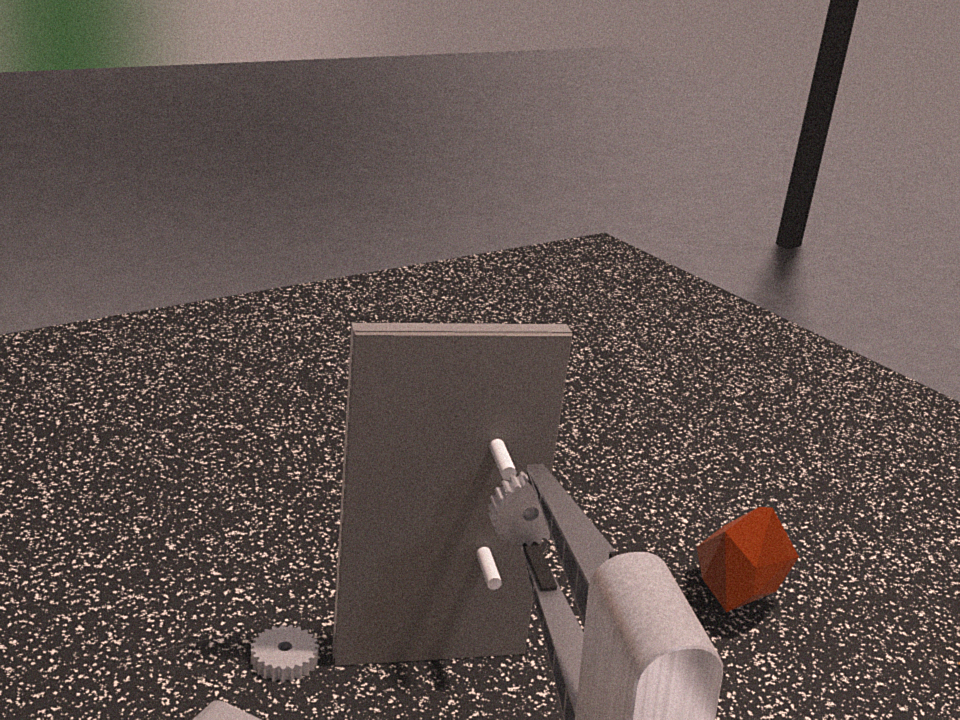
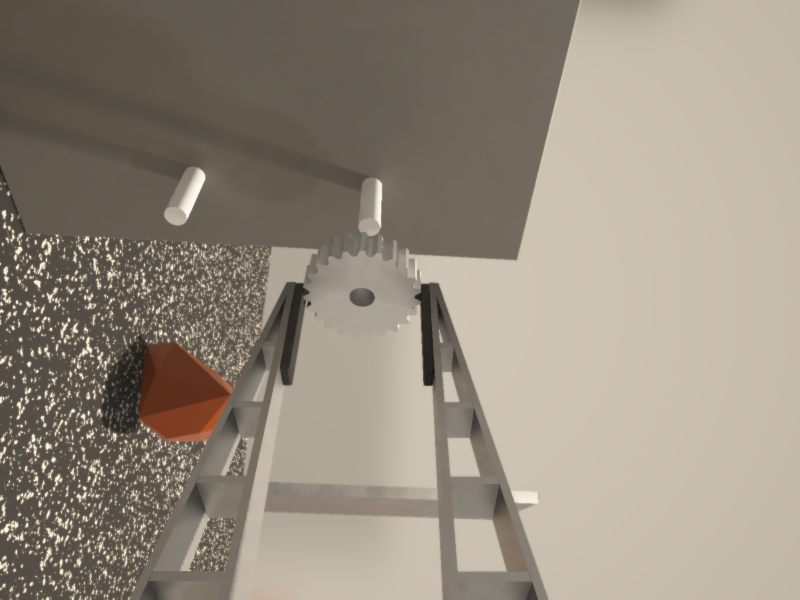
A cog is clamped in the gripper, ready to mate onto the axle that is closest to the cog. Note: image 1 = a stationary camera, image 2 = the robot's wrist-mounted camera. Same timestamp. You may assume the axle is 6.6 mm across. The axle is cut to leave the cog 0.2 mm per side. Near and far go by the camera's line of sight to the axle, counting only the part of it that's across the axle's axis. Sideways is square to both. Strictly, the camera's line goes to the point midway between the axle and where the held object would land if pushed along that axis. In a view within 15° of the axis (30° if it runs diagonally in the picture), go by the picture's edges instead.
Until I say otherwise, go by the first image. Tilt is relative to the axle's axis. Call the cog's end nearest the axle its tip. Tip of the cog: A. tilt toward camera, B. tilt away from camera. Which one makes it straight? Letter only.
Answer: B
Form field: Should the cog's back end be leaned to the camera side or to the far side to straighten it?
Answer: The back end should be leaned 2° to the camera side.
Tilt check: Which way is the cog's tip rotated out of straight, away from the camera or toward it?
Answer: The tip is rotated 2° toward the camera.
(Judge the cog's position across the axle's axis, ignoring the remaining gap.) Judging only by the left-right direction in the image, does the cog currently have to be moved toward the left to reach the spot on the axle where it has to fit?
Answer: Yes
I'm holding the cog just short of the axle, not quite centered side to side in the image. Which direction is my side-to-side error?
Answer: Rightward.
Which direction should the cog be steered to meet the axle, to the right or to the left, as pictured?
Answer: It should be steered to the left.
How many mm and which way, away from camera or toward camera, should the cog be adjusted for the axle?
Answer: 1.5 mm toward the camera.
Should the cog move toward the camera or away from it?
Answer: toward
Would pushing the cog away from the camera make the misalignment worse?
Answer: Yes
